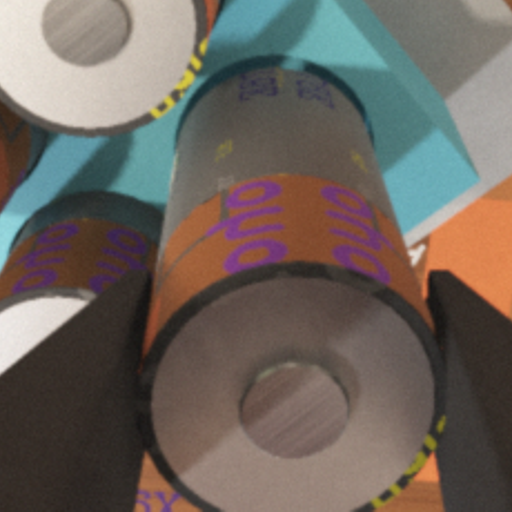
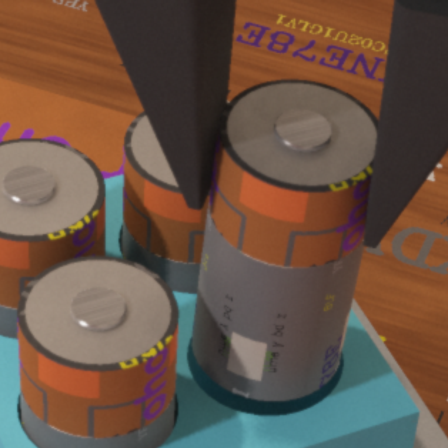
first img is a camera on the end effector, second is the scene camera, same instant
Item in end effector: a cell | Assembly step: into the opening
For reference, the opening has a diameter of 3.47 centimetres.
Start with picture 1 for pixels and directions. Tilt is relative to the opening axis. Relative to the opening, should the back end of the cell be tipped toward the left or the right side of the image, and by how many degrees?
Toward the left side, 3 degrees

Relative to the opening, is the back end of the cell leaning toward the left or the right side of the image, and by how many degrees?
Toward the right side, 3 degrees
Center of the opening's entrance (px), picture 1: (274, 150)
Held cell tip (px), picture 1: (273, 159)
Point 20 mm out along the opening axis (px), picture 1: (272, 204)
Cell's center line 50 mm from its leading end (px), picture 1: (288, 340)
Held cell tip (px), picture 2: (266, 345)
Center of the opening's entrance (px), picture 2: (265, 357)
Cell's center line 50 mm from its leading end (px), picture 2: (295, 175)
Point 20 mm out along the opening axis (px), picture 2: (271, 292)
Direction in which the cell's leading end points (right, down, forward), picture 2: [-0.10, 0.61, 0.79]
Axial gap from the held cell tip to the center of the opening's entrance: 3.8 mm
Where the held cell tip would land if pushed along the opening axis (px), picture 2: (265, 357)
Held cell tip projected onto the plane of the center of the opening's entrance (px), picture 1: (274, 150)
